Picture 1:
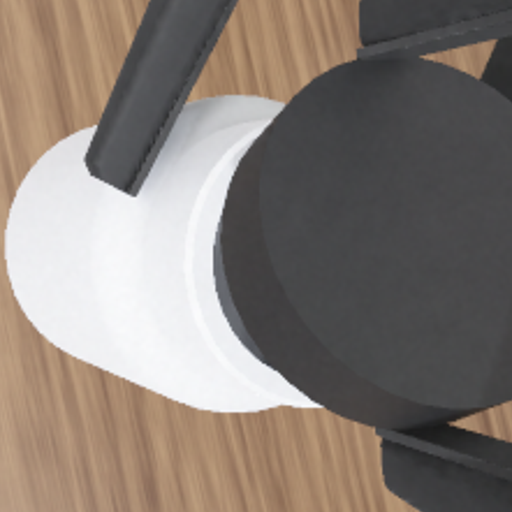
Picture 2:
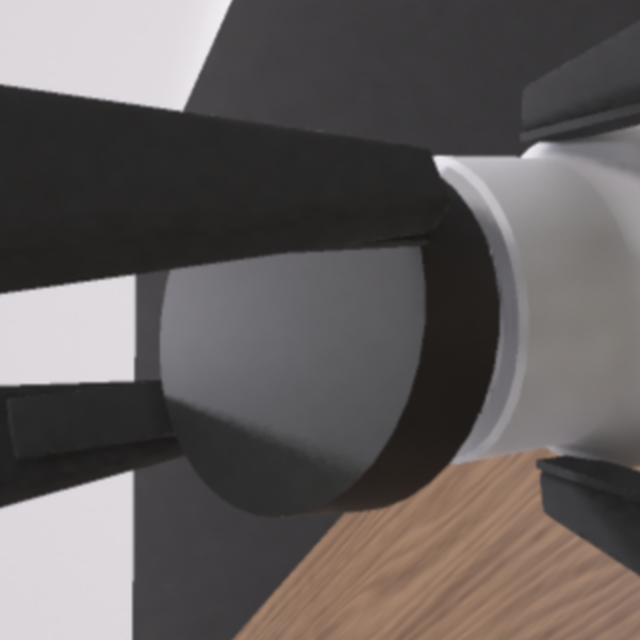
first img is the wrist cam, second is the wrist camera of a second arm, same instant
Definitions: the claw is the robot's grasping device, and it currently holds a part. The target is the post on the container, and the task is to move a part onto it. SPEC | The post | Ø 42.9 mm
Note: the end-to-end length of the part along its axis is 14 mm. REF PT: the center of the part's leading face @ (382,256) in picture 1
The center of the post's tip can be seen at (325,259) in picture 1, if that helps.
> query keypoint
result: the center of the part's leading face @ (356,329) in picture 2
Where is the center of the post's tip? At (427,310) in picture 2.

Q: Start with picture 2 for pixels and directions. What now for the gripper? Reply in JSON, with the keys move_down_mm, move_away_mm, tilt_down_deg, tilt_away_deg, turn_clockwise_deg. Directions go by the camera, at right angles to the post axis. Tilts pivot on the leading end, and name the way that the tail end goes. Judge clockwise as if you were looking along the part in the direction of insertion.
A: {"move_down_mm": -1.7, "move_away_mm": 1.5, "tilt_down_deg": 9, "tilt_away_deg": 18, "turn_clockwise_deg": 0}
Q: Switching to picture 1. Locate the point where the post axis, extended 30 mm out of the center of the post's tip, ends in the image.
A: (442,268)
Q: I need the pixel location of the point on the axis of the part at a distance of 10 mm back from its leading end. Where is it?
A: (418,231)
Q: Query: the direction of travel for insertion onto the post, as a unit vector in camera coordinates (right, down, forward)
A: [-0.37, 0.04, 0.93]
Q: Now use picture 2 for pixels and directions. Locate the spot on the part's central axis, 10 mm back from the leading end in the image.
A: (300,321)
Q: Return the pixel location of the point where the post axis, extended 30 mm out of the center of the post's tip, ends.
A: (223,327)
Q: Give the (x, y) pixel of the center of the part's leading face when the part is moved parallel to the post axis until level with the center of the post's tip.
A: (434,321)
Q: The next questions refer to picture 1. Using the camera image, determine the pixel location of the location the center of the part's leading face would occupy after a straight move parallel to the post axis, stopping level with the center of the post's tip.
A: (338,253)
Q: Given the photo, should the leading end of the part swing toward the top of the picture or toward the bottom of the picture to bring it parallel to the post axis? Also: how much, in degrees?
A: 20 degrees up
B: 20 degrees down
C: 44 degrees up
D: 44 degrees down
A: A
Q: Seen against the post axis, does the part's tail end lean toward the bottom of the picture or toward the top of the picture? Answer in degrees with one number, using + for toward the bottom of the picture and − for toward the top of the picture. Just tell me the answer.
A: -20
